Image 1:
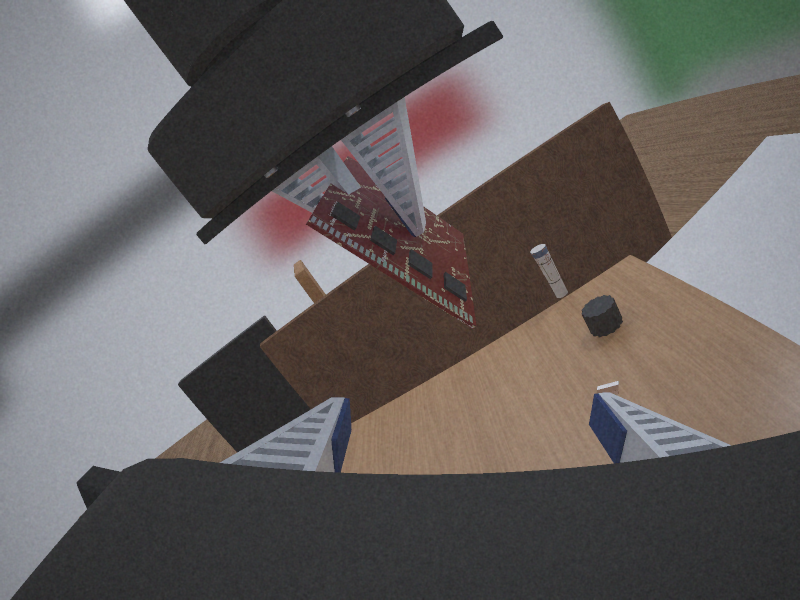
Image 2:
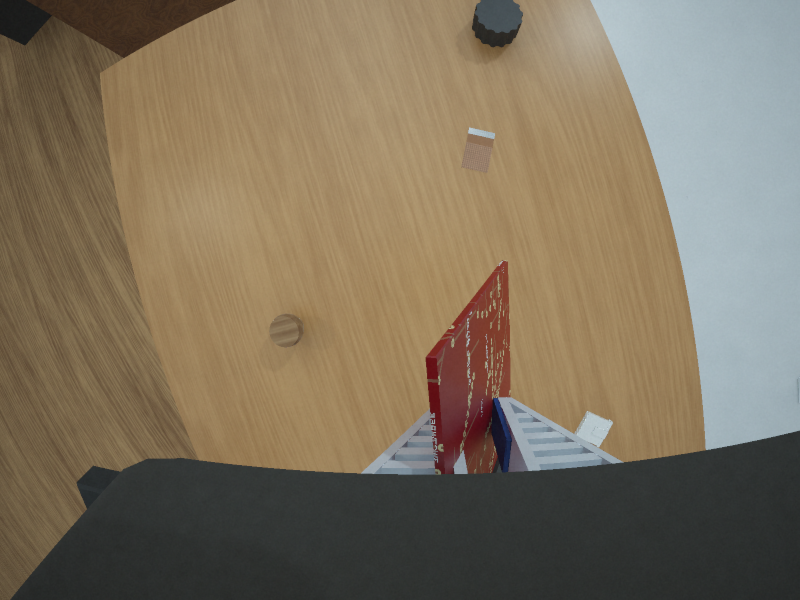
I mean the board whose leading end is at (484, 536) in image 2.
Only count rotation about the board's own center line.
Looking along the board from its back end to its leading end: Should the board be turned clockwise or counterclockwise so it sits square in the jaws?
counterclockwise
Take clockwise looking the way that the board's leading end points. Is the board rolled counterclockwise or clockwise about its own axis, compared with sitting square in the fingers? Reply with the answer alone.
clockwise
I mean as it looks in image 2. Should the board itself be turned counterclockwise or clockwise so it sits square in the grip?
counterclockwise
